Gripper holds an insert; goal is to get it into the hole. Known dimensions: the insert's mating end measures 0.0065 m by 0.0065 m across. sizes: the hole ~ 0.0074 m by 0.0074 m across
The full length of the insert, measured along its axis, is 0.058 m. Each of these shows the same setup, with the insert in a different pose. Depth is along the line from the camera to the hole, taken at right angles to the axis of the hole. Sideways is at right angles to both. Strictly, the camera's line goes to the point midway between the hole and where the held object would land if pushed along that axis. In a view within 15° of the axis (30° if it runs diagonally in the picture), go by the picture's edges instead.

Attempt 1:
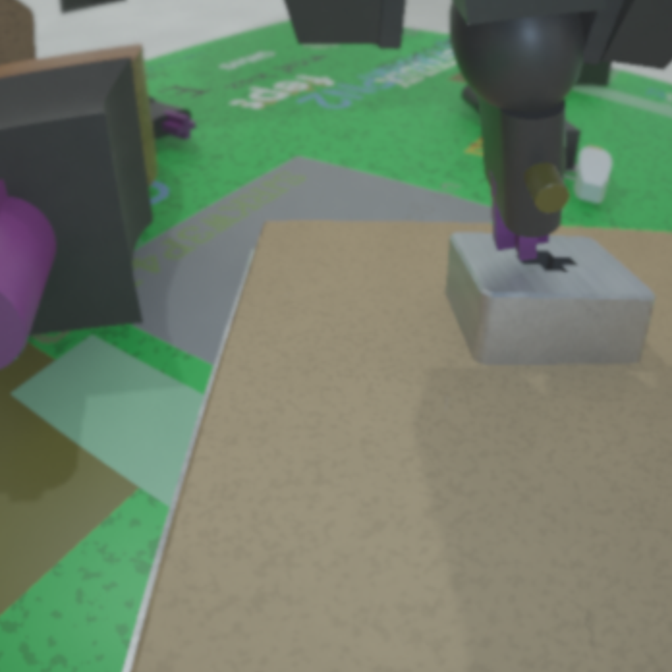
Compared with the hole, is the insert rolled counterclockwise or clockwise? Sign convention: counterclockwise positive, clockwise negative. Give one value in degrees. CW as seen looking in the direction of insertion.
0

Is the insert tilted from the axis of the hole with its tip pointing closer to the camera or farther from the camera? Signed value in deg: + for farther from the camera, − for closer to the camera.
26

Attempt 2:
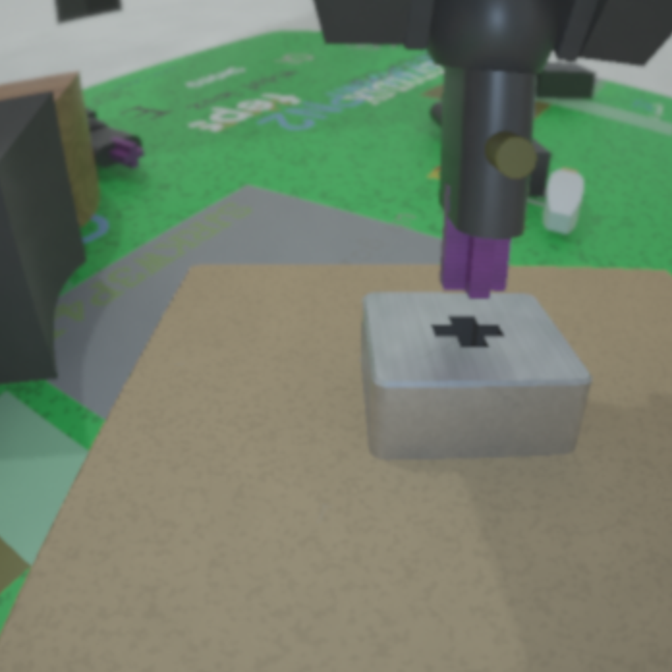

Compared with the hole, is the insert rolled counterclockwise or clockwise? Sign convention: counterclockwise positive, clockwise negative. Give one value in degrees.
0

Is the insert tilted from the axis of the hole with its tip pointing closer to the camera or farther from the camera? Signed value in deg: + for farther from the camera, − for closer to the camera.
0

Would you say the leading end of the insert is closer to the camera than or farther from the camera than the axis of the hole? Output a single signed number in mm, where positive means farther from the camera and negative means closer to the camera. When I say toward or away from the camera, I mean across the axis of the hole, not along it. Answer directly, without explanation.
0.0
